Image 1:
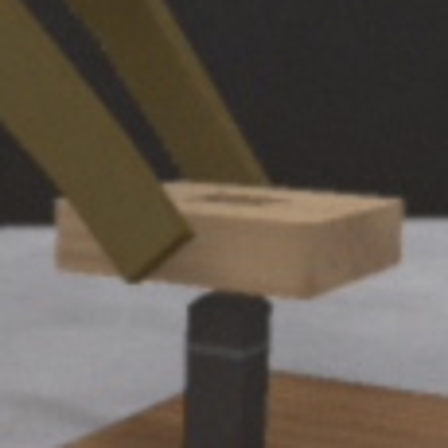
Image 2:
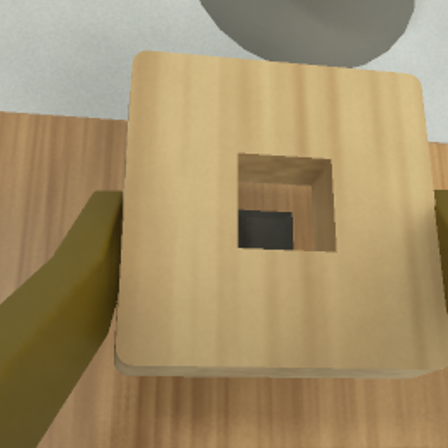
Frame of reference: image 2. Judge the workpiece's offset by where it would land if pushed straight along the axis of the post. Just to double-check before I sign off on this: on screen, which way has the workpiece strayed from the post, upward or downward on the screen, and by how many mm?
Upward, 0.8 mm
